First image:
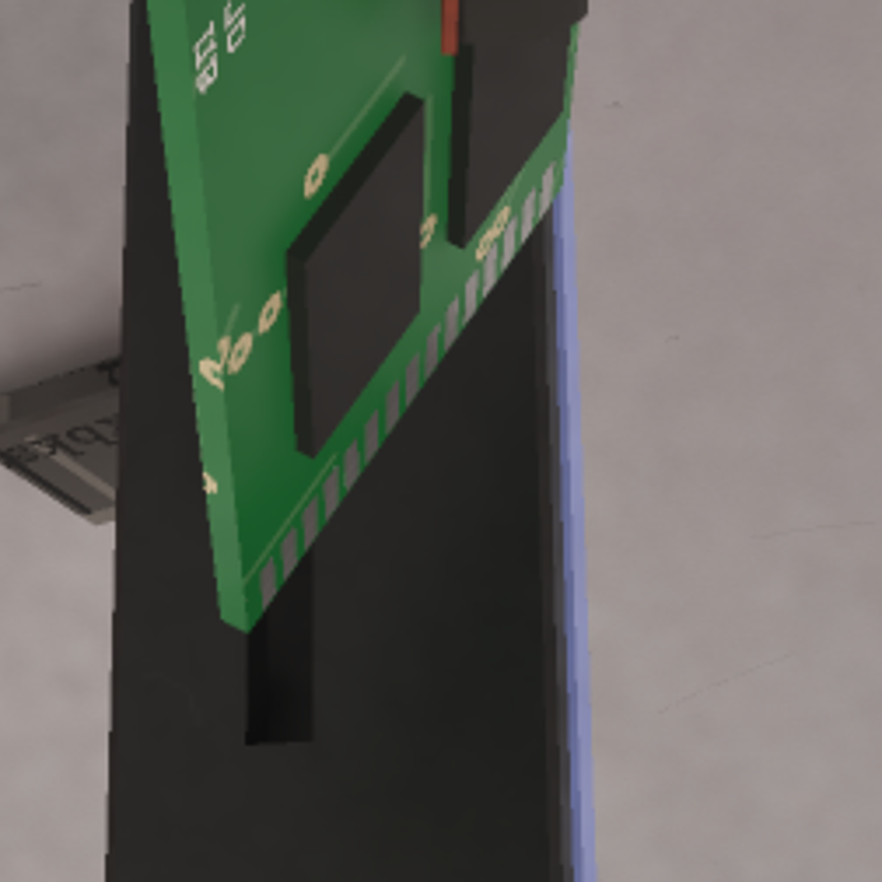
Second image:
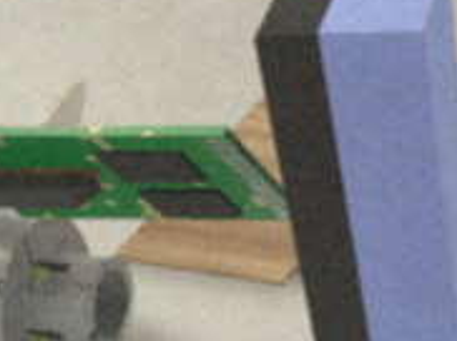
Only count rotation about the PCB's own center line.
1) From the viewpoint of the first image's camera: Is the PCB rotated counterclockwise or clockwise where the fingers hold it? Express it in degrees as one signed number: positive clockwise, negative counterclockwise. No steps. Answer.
31
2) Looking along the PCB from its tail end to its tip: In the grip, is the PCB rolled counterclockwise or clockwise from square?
clockwise
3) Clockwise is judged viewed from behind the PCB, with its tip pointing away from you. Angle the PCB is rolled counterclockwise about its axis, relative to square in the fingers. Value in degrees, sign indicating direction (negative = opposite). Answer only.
-31
